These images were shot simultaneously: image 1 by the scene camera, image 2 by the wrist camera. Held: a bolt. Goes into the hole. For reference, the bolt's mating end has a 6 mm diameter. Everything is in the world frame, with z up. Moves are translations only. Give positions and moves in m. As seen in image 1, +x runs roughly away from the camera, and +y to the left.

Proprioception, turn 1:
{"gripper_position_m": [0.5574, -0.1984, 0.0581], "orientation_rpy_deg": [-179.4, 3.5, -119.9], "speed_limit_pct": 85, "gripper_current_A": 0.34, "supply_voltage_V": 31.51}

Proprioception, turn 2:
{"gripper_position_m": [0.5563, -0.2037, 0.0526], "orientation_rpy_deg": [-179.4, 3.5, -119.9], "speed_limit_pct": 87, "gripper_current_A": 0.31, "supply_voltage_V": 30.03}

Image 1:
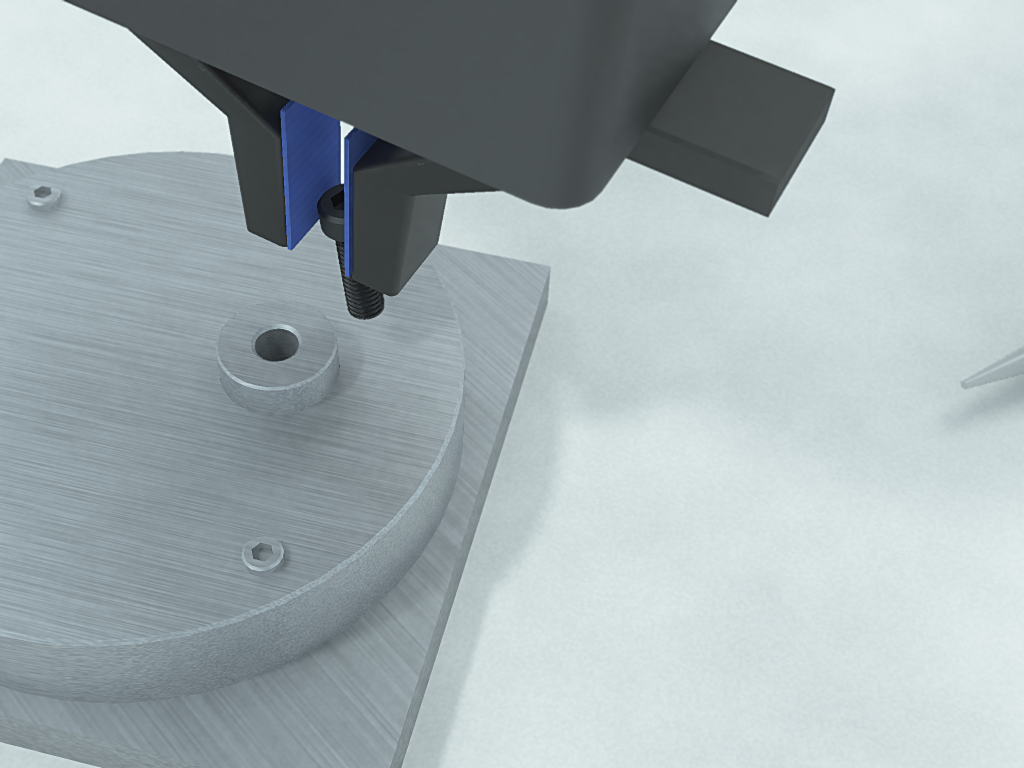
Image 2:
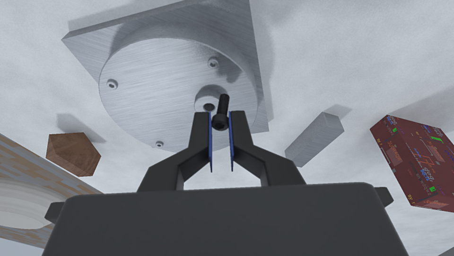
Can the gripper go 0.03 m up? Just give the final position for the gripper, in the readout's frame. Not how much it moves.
[0.5563, -0.2037, 0.0826]
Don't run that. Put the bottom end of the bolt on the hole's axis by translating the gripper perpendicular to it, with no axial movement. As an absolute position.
[0.5516, -0.1897, 0.0526]
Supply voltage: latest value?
30.03 V
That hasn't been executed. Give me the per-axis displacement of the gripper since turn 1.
[-0.0011, -0.0053, -0.0055]
